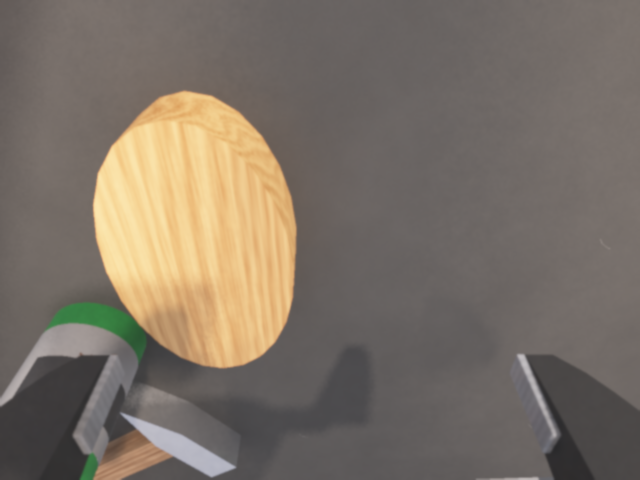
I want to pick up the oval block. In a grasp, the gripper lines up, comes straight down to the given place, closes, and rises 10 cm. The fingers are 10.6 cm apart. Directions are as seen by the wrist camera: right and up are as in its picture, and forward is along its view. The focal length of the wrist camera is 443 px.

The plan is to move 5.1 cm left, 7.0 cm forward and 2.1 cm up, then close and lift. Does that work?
Yes

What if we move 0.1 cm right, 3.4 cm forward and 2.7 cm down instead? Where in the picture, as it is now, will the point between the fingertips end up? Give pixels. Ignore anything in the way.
[321, 412]

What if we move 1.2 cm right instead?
[363, 364]

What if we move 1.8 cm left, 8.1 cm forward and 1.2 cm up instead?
[278, 286]

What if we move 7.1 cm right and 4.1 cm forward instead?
[512, 331]
